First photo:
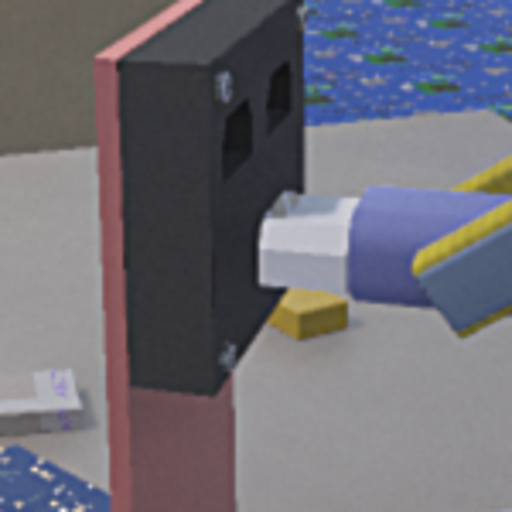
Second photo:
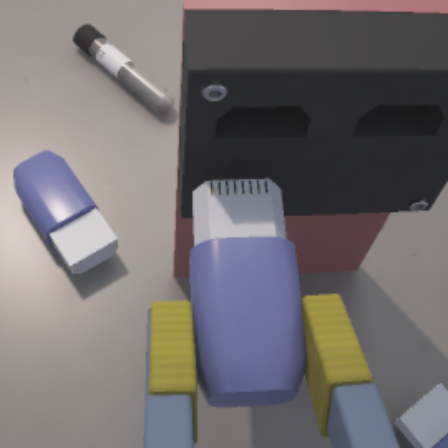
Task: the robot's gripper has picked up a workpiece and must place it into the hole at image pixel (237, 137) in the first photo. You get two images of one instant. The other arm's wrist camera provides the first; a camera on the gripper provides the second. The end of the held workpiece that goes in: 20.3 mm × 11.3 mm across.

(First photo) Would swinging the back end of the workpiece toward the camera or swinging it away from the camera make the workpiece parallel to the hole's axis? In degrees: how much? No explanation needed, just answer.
0 degrees
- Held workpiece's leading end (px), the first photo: (273, 234)
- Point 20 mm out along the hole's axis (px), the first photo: (346, 144)
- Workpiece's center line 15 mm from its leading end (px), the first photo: (355, 241)
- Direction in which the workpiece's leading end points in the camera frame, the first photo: [-0.92, -0.05, 0.39]
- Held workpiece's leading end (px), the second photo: (236, 191)
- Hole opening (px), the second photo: (263, 122)
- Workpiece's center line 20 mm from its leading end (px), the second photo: (242, 270)
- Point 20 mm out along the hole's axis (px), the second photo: (273, 202)
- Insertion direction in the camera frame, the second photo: [-0.02, -0.81, 0.58]
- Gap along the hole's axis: 8 mm
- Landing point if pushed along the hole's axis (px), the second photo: (234, 163)
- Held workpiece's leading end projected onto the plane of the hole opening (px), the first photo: (231, 231)

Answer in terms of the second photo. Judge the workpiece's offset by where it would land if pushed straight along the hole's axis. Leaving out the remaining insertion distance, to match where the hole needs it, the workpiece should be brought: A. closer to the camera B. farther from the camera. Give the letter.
A

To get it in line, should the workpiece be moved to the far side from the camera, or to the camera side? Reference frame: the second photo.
To the camera side, 15 mm.
